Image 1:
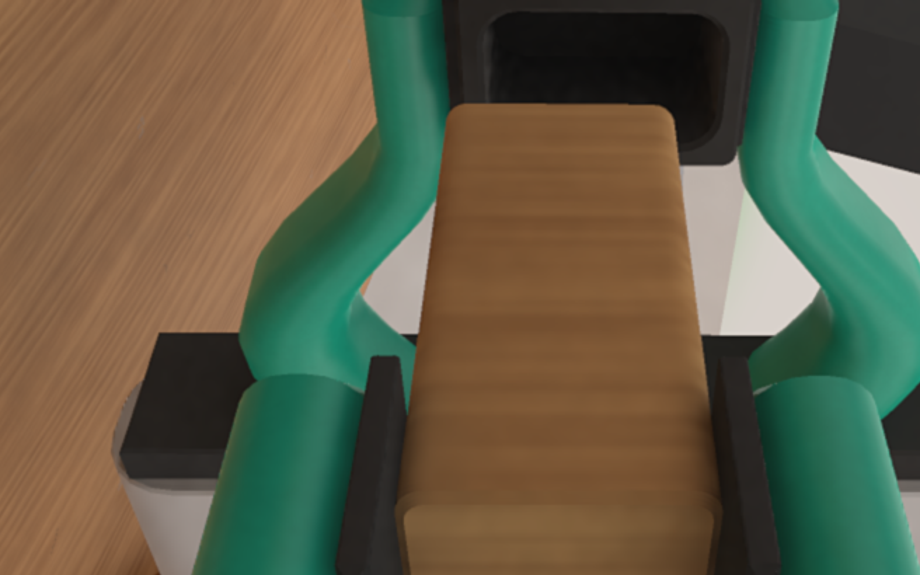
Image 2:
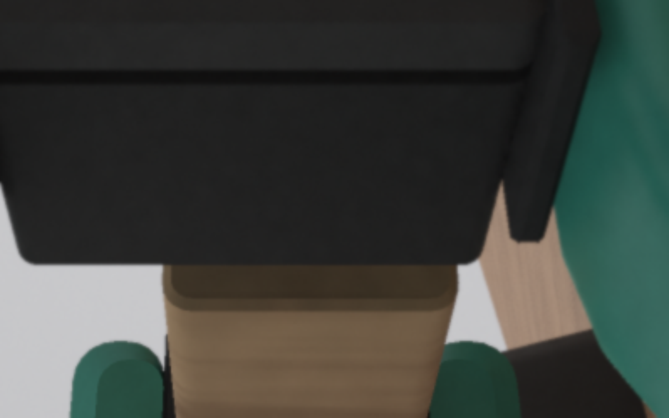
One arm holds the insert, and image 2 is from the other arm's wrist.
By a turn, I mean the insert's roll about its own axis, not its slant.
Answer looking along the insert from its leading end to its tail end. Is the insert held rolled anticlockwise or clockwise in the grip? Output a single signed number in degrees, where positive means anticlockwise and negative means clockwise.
0.0
